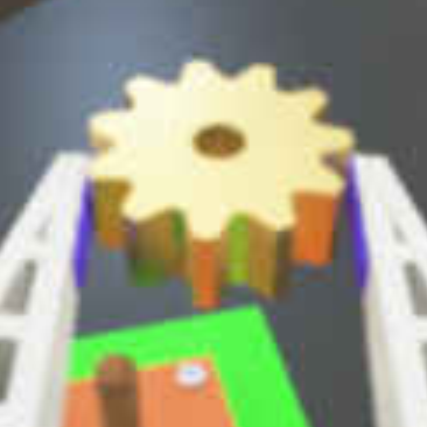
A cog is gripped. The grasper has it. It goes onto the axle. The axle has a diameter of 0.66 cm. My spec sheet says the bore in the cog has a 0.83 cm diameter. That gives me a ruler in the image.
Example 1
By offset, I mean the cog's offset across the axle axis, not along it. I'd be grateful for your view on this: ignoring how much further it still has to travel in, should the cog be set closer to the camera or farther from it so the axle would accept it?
closer
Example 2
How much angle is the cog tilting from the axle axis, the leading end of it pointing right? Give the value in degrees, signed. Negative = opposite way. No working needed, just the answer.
0.4
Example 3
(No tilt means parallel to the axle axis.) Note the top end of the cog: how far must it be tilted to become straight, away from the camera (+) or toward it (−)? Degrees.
4.3°
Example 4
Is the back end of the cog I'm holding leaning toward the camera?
Yes.
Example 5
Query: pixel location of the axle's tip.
(114, 363)
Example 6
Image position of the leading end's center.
(218, 212)
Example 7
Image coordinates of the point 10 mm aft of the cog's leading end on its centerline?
(219, 164)
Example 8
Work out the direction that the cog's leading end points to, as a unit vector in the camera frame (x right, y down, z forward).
[0.00, 0.72, 0.70]
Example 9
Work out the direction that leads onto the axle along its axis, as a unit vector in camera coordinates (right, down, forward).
[-0.01, 0.77, 0.64]
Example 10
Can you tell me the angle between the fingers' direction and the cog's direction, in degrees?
85.7
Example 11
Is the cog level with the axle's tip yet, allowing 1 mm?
No
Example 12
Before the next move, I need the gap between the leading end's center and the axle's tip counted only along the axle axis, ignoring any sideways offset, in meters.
0.0110
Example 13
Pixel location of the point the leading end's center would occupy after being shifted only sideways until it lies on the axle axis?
(109, 311)
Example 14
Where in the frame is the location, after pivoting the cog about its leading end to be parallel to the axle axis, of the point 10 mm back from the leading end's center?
(219, 160)
